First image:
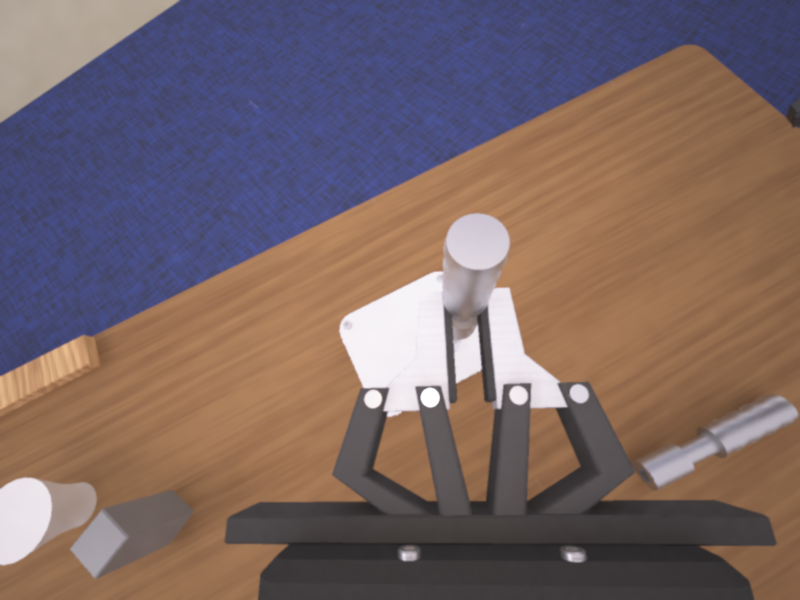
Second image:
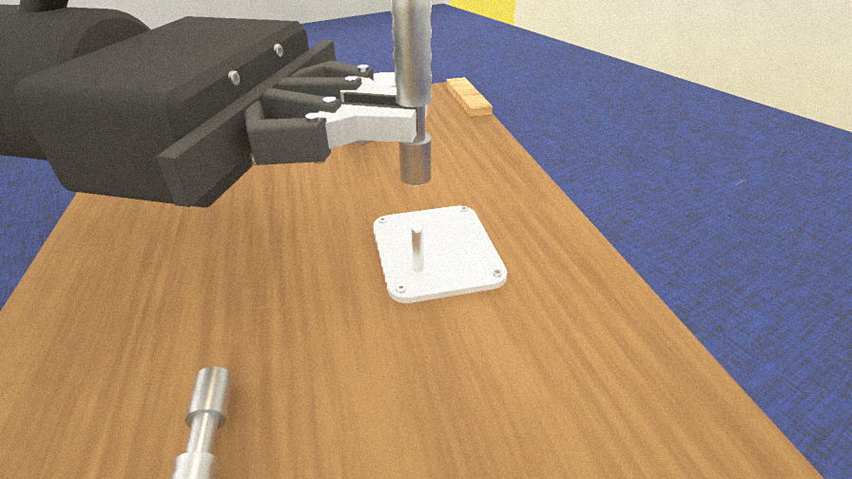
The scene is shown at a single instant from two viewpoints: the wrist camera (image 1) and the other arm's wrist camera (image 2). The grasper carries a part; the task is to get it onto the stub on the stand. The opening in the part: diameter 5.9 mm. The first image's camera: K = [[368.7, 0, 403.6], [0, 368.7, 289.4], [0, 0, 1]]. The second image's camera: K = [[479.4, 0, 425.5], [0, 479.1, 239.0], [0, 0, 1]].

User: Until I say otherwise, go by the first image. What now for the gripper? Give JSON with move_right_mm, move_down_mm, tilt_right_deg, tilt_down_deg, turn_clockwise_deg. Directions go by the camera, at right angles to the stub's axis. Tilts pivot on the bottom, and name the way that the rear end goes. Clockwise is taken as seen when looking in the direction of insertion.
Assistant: {"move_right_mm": -0.1, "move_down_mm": 0.0, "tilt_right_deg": 0, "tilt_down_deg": 0, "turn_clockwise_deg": 0}
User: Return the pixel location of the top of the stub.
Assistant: (455, 337)
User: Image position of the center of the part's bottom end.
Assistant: (458, 323)
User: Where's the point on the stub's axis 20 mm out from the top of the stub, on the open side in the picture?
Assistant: (457, 326)
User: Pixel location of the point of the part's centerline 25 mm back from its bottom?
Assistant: (463, 303)
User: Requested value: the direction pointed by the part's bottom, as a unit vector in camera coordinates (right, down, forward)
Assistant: [0.09, 0.33, 0.94]
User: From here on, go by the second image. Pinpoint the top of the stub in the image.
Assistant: (417, 228)
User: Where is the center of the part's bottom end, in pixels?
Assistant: (415, 178)
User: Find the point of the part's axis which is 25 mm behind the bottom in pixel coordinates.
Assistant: (414, 120)
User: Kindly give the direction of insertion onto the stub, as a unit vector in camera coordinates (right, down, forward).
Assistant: [0.01, 0.80, 0.60]
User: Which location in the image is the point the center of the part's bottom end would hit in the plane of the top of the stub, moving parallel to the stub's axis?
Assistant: (417, 228)
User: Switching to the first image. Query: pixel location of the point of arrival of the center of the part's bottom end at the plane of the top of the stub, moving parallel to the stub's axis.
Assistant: (455, 337)
